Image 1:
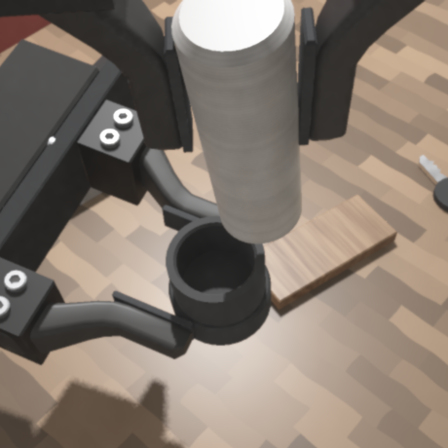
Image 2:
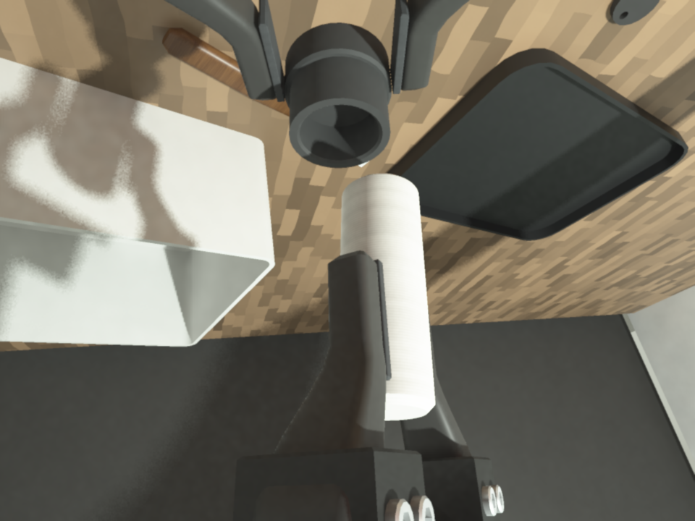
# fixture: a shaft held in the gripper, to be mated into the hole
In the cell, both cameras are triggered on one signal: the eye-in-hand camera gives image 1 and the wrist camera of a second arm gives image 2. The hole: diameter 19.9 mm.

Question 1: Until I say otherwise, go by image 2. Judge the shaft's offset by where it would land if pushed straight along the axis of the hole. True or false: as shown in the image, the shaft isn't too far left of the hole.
True
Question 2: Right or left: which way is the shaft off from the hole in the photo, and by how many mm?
Right, 9.1 mm
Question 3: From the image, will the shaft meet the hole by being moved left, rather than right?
Yes
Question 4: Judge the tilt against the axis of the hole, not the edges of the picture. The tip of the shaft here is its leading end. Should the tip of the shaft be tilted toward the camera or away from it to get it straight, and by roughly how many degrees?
Toward the camera, 3.4°
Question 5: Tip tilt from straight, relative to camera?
3.4° away from the camera.
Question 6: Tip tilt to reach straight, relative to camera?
3.4° toward the camera.
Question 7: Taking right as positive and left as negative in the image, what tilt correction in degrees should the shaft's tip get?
-2.7°
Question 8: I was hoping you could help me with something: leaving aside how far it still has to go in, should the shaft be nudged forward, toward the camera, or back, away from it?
forward
